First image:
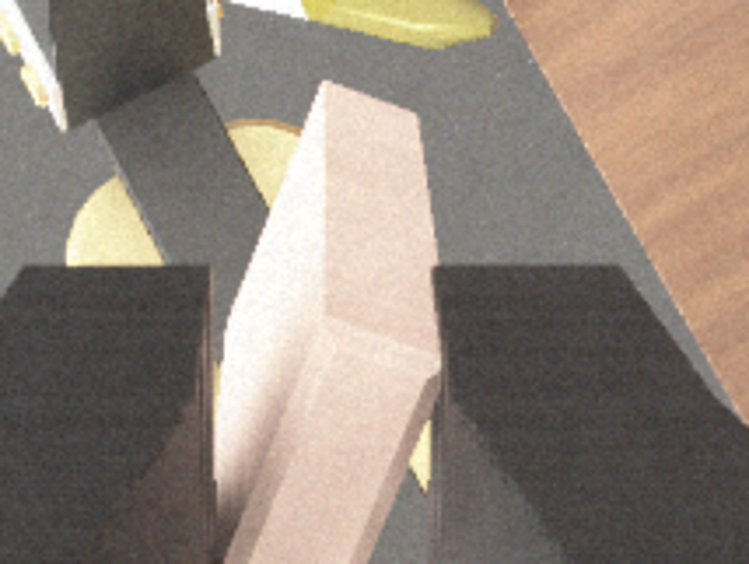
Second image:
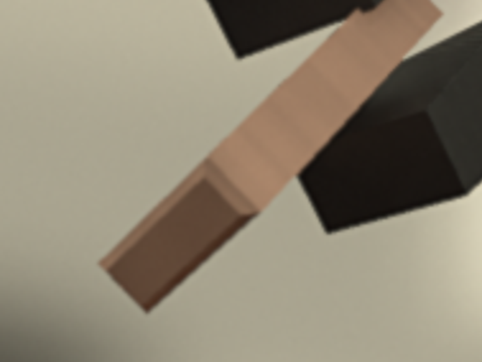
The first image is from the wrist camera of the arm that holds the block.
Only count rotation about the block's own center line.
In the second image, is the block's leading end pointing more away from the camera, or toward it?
Toward

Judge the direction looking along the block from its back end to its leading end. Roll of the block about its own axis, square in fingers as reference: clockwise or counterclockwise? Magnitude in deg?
Clockwise, 21°
